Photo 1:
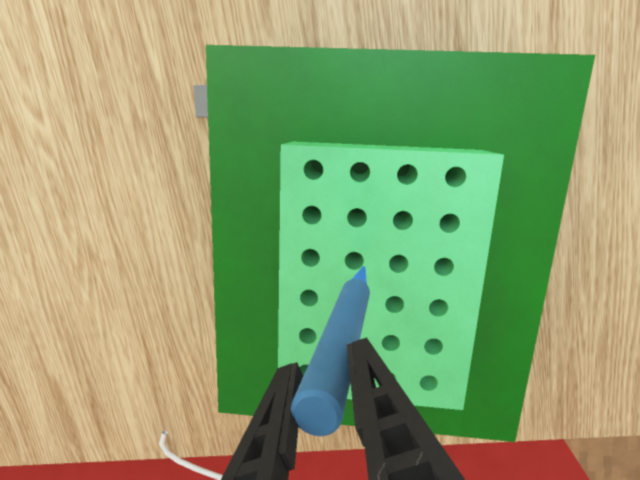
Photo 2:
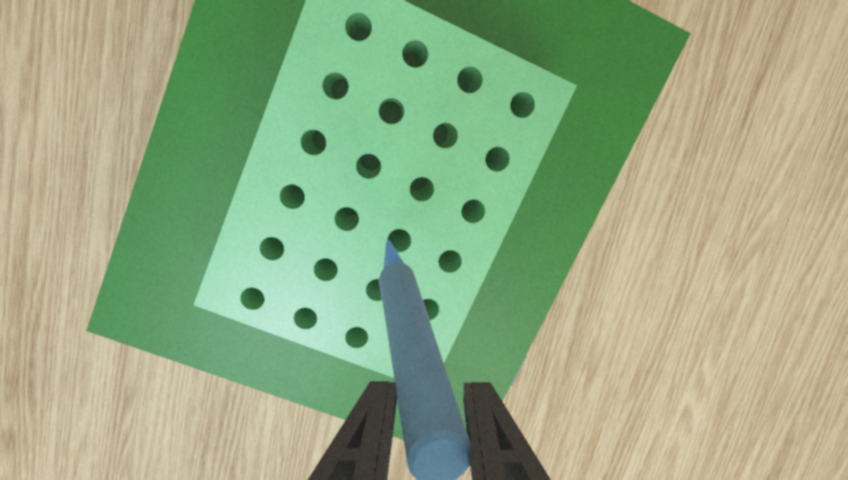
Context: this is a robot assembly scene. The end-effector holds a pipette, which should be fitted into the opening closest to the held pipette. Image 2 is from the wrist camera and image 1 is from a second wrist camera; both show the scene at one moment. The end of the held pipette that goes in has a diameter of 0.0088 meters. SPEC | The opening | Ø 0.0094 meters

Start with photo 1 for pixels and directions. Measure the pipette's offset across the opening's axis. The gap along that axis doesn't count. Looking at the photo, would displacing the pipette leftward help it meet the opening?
Yes
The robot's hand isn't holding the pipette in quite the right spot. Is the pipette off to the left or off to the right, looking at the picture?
It's off to the right.
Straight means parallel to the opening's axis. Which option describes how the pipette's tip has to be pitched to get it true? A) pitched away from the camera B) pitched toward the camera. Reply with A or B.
B
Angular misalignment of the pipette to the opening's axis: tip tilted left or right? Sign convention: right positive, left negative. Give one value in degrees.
6
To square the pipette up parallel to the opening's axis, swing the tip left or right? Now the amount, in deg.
6° left
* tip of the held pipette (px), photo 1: (363, 267)
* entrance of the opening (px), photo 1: (354, 260)
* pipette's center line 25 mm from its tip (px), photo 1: (358, 284)
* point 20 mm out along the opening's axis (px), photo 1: (353, 275)
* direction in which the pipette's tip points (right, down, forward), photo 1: [0.19, -0.21, 0.96]
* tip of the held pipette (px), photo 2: (388, 242)
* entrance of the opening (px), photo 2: (399, 240)
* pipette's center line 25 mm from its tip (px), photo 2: (394, 268)
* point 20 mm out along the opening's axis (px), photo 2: (400, 254)
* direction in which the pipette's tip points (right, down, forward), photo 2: [-0.14, -0.32, 0.94]
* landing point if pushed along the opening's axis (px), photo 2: (388, 236)
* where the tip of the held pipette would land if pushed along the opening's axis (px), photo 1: (363, 261)
